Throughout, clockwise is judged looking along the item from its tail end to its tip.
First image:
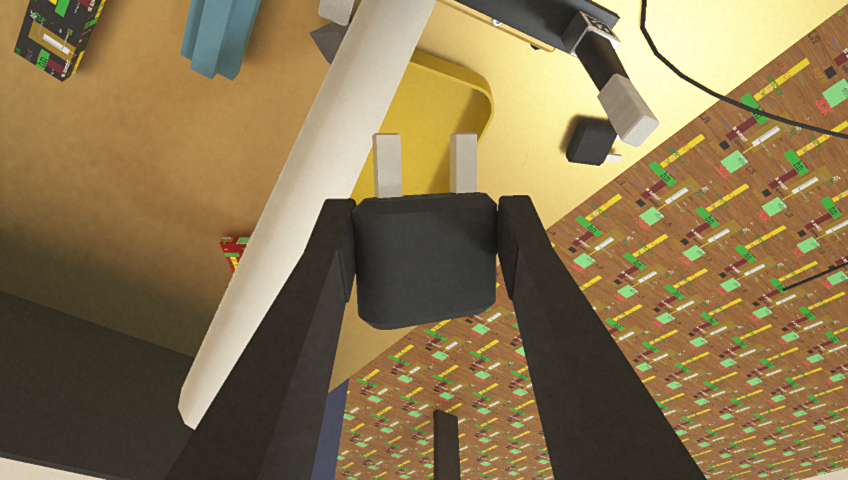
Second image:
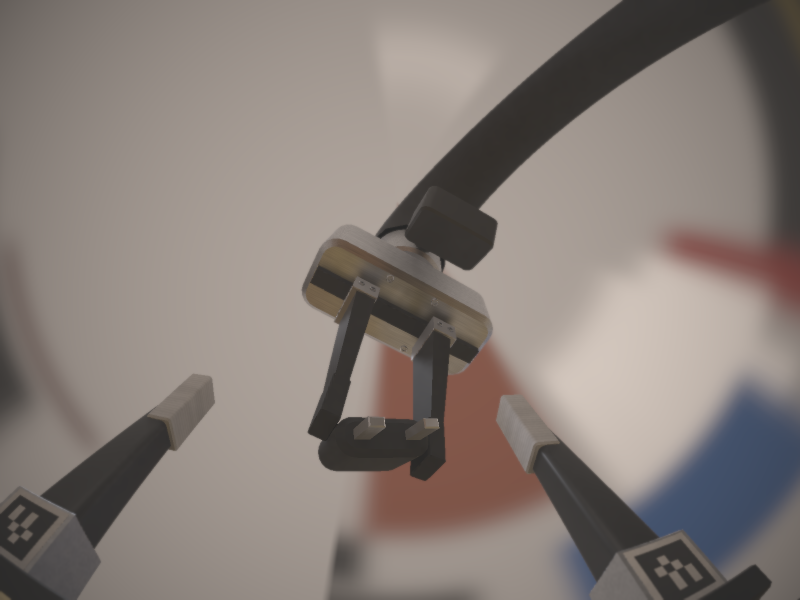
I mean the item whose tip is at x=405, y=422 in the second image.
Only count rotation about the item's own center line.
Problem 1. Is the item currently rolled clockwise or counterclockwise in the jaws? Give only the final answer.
Clockwise
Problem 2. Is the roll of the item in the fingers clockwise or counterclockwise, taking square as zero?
Clockwise
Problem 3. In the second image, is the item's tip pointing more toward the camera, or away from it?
Toward
